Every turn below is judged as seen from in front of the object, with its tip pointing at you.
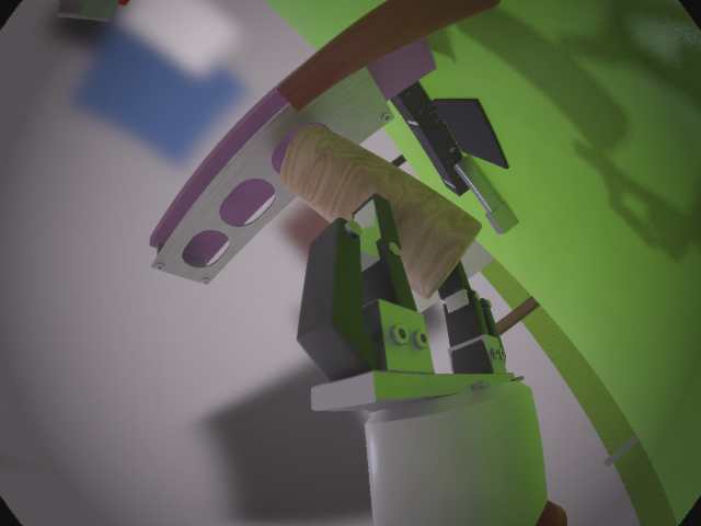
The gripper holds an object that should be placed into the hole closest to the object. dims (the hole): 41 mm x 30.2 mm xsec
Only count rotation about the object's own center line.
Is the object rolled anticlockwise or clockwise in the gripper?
clockwise
